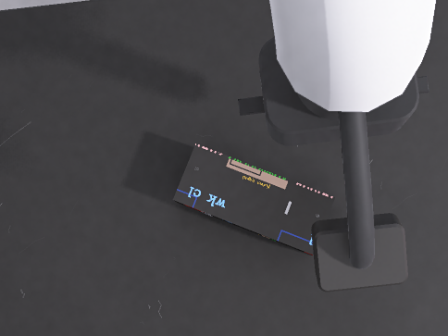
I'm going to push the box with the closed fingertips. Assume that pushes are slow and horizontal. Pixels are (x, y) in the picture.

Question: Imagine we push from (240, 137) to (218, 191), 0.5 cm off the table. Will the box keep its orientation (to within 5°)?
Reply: No.
